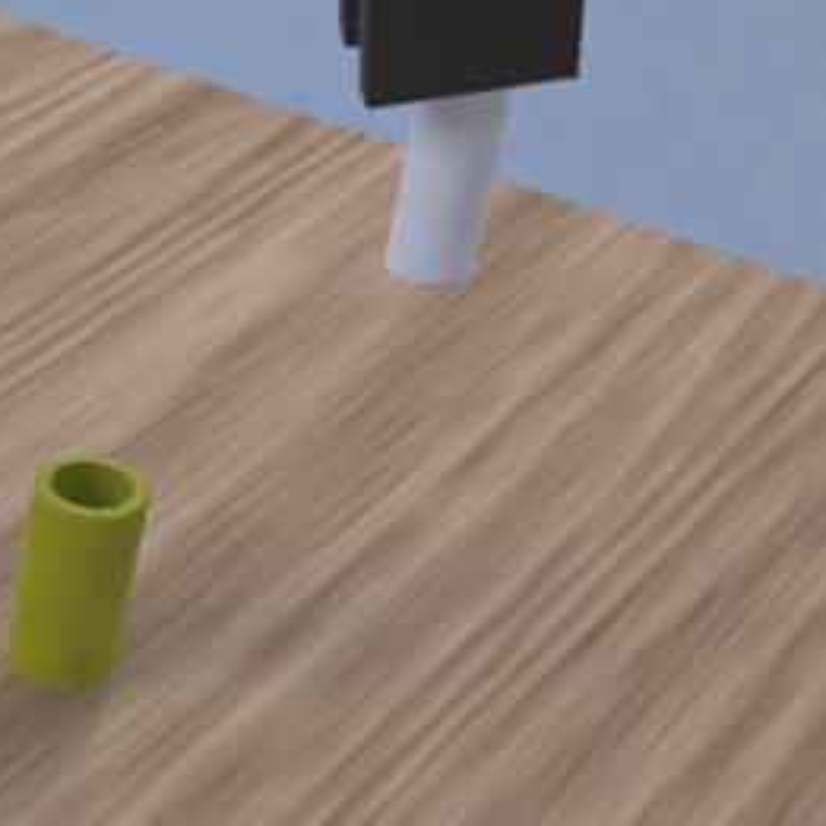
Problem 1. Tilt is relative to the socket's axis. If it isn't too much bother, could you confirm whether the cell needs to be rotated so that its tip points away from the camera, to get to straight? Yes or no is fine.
Yes
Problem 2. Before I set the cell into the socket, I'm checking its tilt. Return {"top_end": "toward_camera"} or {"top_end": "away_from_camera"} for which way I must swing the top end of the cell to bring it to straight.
{"top_end": "toward_camera"}
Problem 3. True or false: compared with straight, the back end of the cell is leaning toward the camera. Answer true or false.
false
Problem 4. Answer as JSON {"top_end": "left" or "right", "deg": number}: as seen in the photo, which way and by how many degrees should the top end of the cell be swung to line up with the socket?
{"top_end": "right", "deg": 3.2}
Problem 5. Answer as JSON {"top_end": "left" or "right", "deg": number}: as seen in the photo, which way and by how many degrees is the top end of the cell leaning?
{"top_end": "left", "deg": 3.2}
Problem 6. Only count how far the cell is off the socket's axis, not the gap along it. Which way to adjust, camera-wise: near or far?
Near.
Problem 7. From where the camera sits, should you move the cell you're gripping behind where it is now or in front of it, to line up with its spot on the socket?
In front
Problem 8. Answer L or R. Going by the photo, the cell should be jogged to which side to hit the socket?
L
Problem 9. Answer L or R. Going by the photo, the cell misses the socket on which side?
R
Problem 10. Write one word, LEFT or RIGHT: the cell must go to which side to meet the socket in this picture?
LEFT
